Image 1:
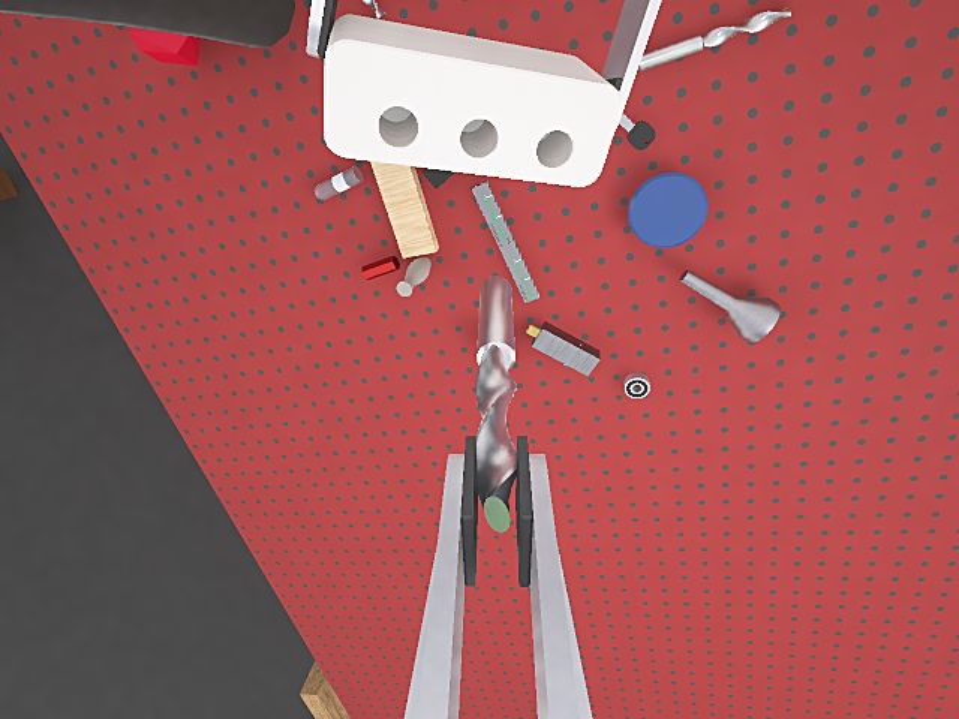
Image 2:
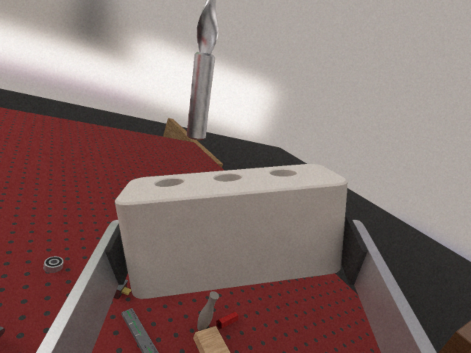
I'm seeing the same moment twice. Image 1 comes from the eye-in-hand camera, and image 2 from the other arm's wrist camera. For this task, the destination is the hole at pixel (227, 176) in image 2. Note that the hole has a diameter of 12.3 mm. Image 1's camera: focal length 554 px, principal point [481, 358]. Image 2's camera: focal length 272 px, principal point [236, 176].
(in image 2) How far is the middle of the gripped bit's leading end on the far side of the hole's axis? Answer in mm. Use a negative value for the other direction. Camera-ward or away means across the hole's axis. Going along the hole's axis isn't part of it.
48

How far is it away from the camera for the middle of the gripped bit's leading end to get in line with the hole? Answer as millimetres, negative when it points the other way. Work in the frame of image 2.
-48
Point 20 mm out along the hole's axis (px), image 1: [489, 162]
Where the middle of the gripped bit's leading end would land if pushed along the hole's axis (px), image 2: [197, 156]
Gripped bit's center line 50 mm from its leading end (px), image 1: [496, 366]
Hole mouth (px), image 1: [479, 139]

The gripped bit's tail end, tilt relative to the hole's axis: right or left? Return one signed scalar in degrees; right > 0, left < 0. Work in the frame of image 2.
11
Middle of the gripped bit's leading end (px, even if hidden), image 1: [495, 288]
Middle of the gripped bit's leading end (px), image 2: [195, 138]
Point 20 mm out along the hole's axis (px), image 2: [225, 132]
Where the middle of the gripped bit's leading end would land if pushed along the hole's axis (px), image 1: [490, 272]
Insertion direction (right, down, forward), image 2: [0.04, 0.96, 0.29]

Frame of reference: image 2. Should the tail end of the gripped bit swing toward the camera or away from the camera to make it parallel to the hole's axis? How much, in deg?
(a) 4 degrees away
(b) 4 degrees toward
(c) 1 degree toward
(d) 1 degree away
a

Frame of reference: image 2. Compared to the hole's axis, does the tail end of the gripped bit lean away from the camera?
No
